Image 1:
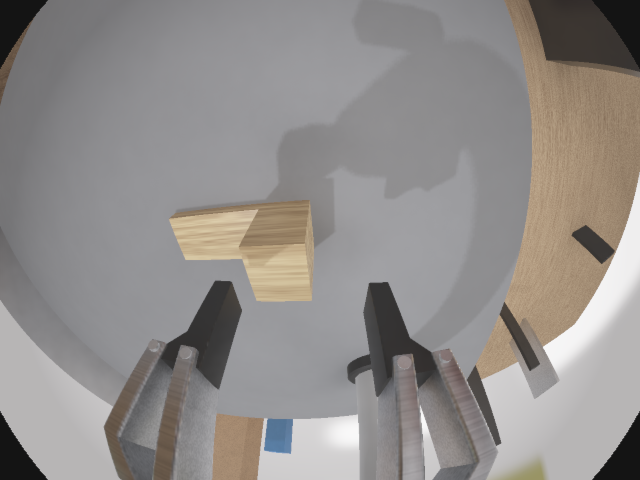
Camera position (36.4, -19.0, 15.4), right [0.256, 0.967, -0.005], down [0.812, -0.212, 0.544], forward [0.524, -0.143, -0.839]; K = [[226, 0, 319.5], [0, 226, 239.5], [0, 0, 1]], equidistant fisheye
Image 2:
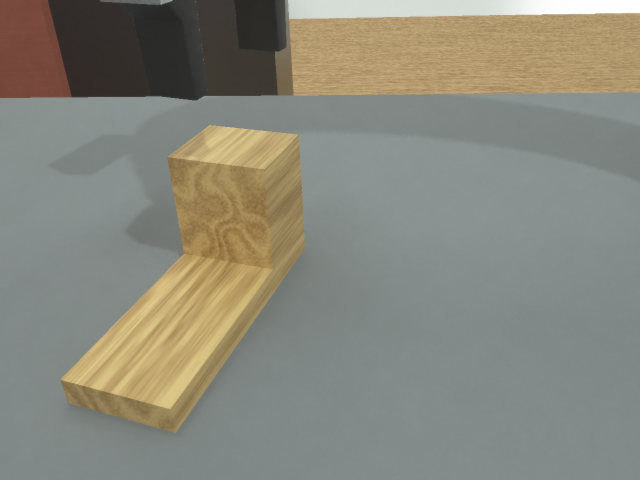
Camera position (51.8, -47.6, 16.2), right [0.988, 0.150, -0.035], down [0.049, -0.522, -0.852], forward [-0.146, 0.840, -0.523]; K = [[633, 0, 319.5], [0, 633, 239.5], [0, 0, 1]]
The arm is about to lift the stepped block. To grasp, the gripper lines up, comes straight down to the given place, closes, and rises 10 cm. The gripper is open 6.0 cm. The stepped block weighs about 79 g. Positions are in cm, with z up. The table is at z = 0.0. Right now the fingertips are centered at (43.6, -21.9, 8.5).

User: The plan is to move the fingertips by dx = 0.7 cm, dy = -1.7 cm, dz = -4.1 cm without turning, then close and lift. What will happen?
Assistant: It's held firmly, and lifts cleanly.

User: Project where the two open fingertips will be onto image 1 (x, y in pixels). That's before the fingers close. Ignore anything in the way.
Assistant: (238, 261) and (330, 262)

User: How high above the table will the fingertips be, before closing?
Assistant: 4.4 cm
